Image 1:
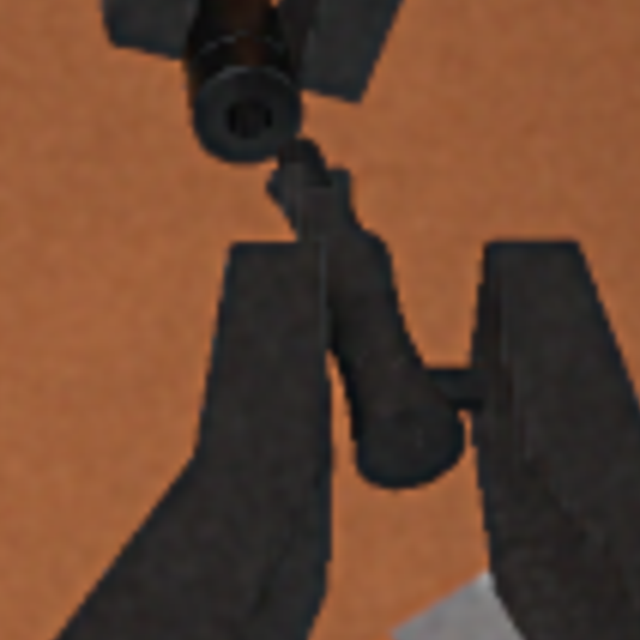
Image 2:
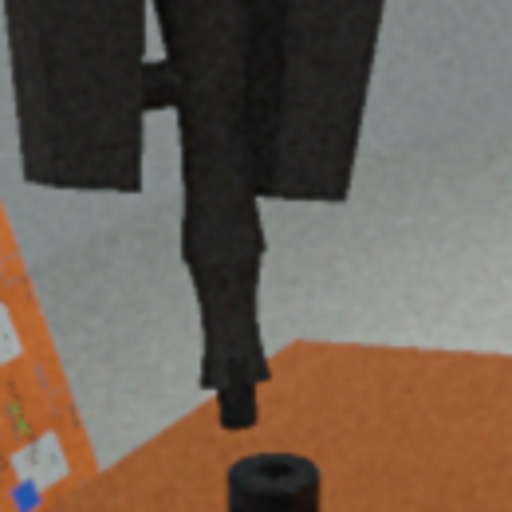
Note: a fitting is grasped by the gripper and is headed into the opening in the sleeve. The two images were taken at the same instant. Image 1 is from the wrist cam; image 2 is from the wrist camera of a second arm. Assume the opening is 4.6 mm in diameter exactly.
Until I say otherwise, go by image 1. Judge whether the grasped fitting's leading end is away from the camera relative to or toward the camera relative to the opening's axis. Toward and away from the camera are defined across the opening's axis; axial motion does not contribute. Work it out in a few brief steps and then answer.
Image 1: tip at (298, 154), opening at (248, 119)
Image 2: tip at (239, 423), opening at (273, 469)
Let g be the gap along the axis, d the offset away from image 1's camera, and s the offset to the right in image 1
s ≈ 3.8 mm
In image 1 it looks 4.2 mm out along the axis: 0.52 g + 0.86 d - 0.02 s = 4.2
In image 2 it looks 5.1 mm out along the axis: 0.92 g + 0.33 d - 0.23 s = 5.1
Solving: g = 6.0 mm, d = 1.3 mm
So: away

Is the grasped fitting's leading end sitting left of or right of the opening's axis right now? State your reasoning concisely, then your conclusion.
Tip at (298, 154), opening at (248, 119)
Gap along the axis ≈ 6.1 mm
Pushed straight in, it lands at (289, 121)
Its miss has a component of 38.9 px right
Scale that way ≈ 10.36 px/mm
Offset = 38.9 / 10.36 = 3.8 mm
So: right

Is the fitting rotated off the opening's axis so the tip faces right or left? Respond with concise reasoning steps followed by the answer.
Tip at (298, 154)
30 mm back along its center line: (378, 362)
If it were straight, that would be at (353, 361)
The difference has a component of 24.1 px right
At about 12.8 px/mm, that's 24.1 / 12.8 = 1.9 mm
Its tail end leans asin(1.9 / 30) = 4° that way, so its tip points left
So: left

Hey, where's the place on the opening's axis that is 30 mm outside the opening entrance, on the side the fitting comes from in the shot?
(292, 311)

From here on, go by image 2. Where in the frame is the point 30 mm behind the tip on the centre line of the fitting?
(211, 116)

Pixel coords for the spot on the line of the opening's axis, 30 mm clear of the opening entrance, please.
(274, 183)

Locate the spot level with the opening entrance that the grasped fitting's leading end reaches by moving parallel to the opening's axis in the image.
(239, 473)
